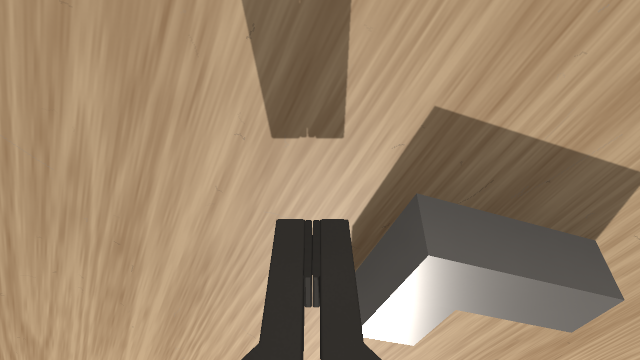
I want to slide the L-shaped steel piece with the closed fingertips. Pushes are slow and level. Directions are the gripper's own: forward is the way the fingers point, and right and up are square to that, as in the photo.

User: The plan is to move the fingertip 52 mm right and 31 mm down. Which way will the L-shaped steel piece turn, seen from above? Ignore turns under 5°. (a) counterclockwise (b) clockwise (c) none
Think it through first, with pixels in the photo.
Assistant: The push goes from (312, 236) to (459, 289).
In the photo, it goes mostly right.
The center of mass is at (468, 274). Projected to the push's height, it's at (473, 294).
The push's line passes through the center of mass.
Pushing right, through the center of mass, slides it with almost no turn.
Answer: c
